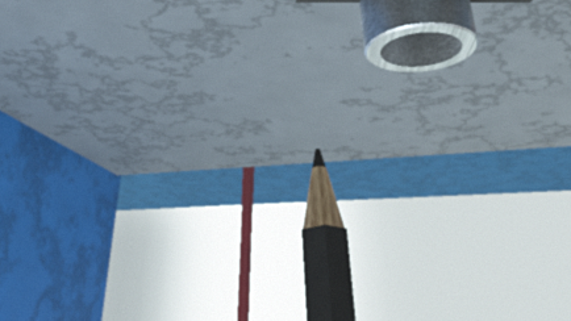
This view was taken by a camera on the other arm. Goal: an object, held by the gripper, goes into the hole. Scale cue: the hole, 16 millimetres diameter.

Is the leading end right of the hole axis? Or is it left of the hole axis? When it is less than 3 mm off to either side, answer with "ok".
Left
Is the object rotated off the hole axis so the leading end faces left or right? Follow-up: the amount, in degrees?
1.1° left
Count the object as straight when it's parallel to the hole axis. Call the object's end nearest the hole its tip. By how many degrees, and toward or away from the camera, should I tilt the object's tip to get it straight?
5.7 degrees, toward the camera.
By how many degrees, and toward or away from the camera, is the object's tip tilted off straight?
5.7 degrees, away from the camera.
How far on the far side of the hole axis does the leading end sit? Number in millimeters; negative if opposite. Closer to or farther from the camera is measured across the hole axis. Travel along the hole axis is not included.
0.4
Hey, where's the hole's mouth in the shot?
(420, 50)
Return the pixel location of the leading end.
(317, 149)
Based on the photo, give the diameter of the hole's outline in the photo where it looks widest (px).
83
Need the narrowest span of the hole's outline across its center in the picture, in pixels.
34
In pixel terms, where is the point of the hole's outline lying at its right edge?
(462, 46)
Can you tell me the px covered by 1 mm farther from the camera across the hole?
2.1
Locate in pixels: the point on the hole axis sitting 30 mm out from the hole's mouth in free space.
(444, 204)
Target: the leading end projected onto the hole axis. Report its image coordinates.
(435, 141)
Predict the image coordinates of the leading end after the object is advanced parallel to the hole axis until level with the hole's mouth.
(311, 60)
